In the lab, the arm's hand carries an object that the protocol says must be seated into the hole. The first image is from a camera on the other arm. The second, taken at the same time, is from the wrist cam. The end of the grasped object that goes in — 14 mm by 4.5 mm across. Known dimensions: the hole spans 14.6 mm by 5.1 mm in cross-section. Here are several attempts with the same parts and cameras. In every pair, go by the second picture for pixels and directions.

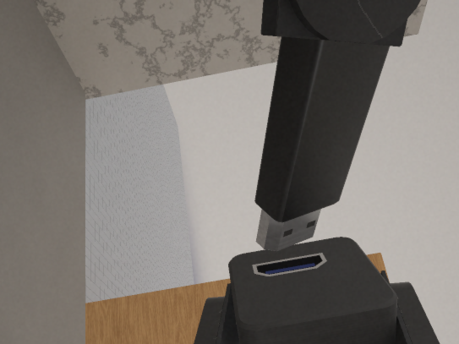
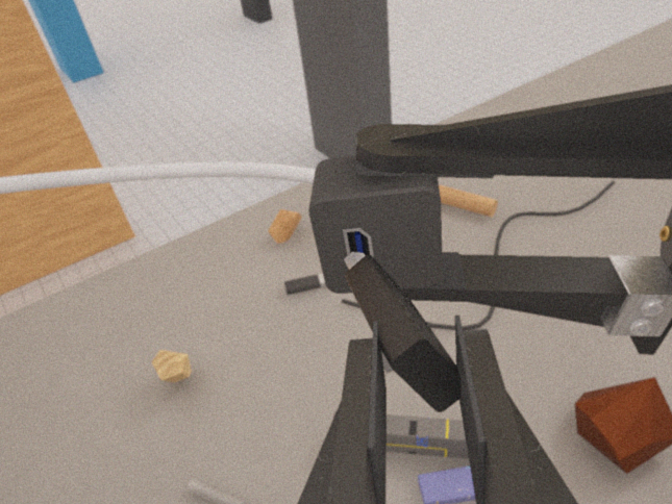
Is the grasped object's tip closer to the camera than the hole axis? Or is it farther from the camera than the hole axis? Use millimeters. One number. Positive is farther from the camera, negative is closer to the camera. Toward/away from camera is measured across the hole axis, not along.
-0.3
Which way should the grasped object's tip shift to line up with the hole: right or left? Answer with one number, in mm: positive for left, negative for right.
2.1
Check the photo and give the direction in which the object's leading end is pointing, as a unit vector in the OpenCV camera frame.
[-0.20, -0.50, 0.84]

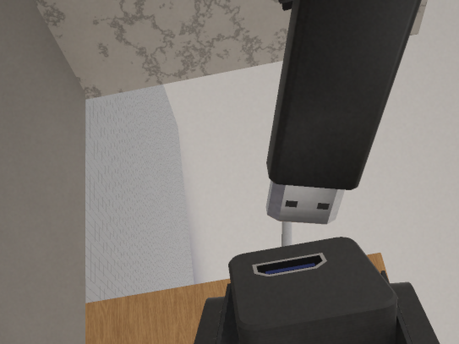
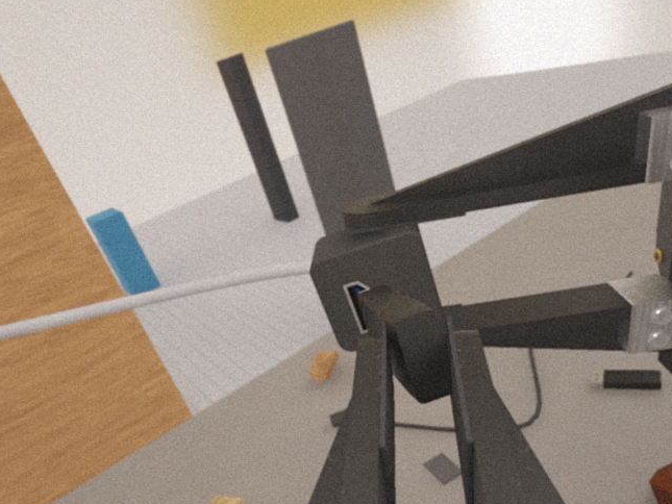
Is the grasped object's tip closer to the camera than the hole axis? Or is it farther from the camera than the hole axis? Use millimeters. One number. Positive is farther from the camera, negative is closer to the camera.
-3.7
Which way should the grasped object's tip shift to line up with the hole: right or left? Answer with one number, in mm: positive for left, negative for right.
2.9
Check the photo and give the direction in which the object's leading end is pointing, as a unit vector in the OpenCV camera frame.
[-0.15, -0.21, 0.97]
